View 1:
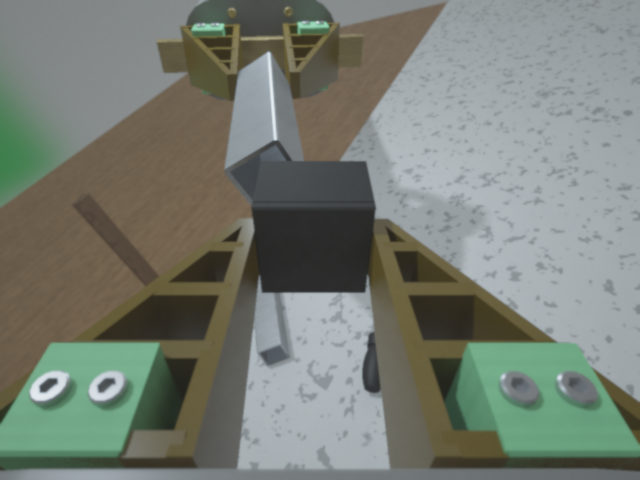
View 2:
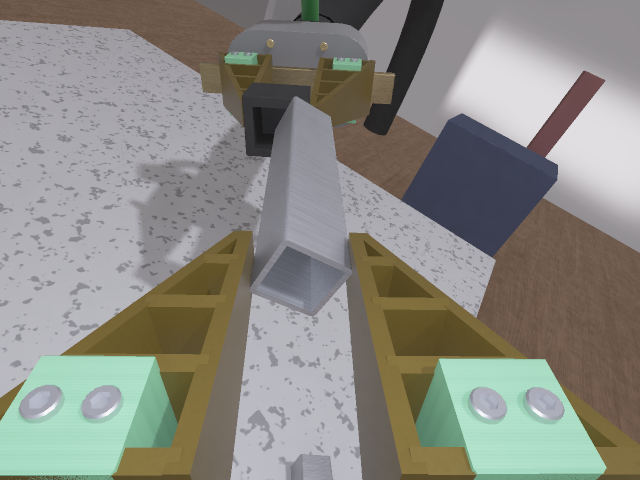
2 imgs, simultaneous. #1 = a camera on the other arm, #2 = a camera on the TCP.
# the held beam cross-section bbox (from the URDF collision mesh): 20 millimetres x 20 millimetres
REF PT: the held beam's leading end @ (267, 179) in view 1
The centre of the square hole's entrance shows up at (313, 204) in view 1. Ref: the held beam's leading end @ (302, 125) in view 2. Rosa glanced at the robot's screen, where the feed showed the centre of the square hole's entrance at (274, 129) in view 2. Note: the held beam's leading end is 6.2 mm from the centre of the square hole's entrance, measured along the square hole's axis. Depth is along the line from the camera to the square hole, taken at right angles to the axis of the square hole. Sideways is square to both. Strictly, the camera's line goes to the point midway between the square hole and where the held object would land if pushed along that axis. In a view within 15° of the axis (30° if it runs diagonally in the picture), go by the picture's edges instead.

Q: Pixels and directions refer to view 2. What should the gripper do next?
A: Swing the held beam's tail end 6° left, pivoting on its tip. Turn it 29° counterclockwise, as seen from its tail end. Shift the held beam 12 mm left and 10 mm away from the camera. Then push it straight in.
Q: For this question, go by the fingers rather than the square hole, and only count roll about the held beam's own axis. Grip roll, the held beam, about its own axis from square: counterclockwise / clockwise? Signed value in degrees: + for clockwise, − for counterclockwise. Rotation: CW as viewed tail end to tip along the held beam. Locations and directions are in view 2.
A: 29
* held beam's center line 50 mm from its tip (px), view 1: (265, 119)
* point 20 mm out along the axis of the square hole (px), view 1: (313, 172)
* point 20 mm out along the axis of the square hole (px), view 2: (266, 145)
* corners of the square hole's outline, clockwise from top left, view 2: (252, 106), (295, 109), (295, 150), (254, 147)
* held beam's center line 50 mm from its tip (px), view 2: (301, 176)
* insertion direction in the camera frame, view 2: [0.09, -0.60, 0.80]
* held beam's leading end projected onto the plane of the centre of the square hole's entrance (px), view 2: (304, 120)
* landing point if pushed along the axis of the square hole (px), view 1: (265, 189)
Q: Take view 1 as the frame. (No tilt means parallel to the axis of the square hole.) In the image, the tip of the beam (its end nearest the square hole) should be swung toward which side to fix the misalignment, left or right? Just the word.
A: left
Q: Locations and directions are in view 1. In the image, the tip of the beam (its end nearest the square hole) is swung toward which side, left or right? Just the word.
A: right
